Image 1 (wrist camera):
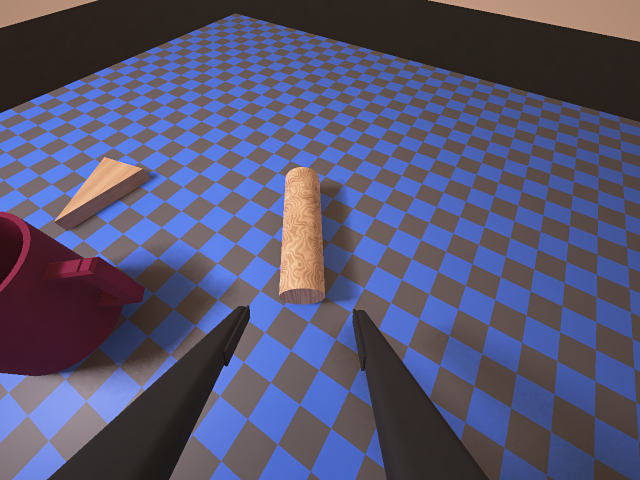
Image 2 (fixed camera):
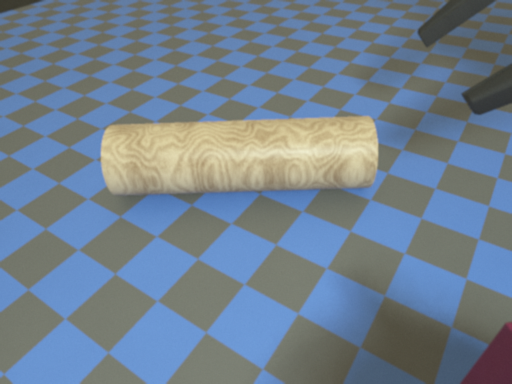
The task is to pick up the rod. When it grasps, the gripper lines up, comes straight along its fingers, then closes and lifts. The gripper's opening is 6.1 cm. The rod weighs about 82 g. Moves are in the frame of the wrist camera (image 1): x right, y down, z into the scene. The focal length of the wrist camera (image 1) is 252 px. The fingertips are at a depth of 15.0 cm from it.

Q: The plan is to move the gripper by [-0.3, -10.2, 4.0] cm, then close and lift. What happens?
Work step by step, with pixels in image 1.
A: Open fingertips: [260, 161] and [341, 164]
Their height above the table: 8.3 cm
Way in: clear.
Between the pads: nothing. They close 5.7 cm to the side of it.
Answer: The fingers miss it, and close on air.
